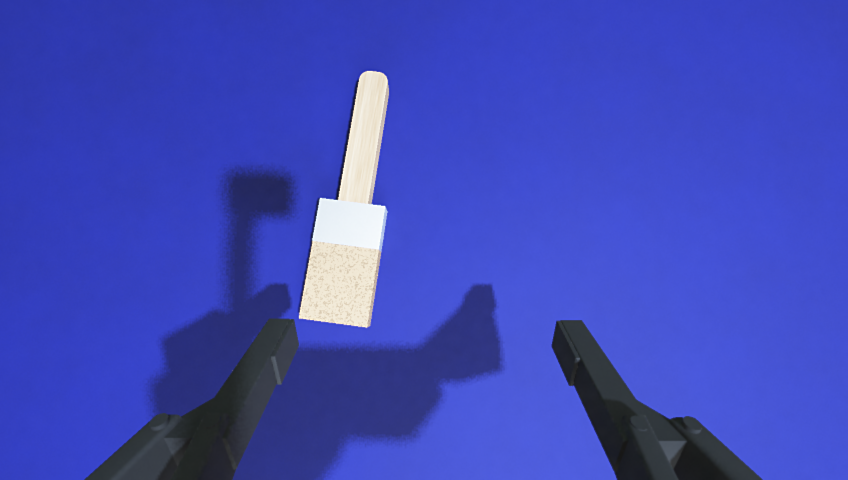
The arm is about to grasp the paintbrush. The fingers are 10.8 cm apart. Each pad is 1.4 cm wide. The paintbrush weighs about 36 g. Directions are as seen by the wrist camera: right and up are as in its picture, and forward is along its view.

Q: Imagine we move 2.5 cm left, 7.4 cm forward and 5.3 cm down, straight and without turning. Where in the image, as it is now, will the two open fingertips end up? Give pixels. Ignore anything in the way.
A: (298, 386) and (470, 387)

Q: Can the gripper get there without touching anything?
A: No.
